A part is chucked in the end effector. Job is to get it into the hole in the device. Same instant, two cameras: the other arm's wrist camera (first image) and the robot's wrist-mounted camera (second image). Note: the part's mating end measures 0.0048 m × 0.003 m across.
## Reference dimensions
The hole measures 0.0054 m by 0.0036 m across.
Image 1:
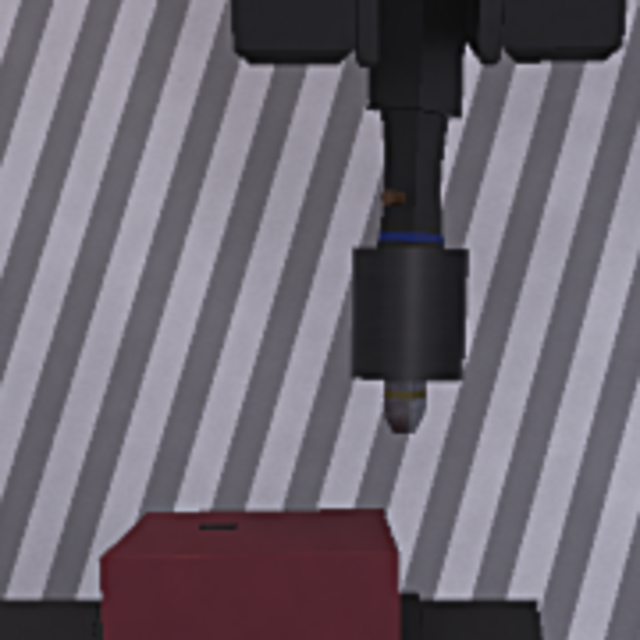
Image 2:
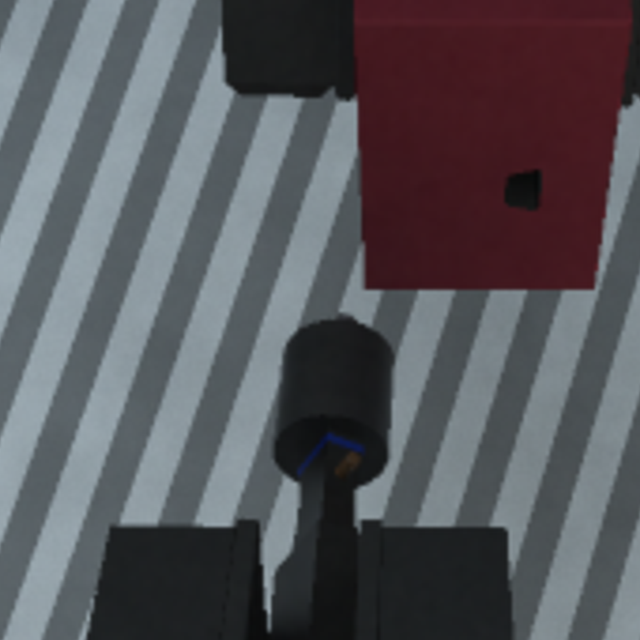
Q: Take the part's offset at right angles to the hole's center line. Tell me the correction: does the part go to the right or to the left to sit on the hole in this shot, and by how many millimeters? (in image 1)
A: To the left, 18.4 millimeters
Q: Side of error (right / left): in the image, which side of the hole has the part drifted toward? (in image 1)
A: Right
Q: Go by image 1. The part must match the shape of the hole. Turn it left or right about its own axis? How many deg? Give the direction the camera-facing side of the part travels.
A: right, 29 degrees
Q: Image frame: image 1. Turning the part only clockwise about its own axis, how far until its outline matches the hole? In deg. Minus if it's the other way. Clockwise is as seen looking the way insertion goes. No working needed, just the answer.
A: -29
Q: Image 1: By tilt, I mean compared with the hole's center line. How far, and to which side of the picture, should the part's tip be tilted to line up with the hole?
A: 2° to the right
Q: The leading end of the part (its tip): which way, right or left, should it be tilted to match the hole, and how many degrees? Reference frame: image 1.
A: Right, 2°
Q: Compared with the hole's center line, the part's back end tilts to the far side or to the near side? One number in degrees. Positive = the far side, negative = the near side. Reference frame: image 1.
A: -3
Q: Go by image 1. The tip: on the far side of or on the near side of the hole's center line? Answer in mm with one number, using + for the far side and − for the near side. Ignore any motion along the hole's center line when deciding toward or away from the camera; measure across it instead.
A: 10.1
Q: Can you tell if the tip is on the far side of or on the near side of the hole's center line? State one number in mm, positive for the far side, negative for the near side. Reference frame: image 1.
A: 10.1
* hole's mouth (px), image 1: x=218, y=526
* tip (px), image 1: x=405, y=433
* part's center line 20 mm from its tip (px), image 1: x=411, y=223
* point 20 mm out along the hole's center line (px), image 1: x=211, y=308
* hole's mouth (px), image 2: x=523, y=190
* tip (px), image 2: x=342, y=320
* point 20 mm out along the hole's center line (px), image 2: x=530, y=345
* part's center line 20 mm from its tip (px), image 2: x=329, y=472
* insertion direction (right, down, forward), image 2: [0.00, -0.87, 0.49]
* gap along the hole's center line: 7.9 mm
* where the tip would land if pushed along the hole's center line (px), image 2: x=343, y=263
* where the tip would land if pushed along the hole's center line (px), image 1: x=405, y=512
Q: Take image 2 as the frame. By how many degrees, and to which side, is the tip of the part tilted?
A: 2° to the right
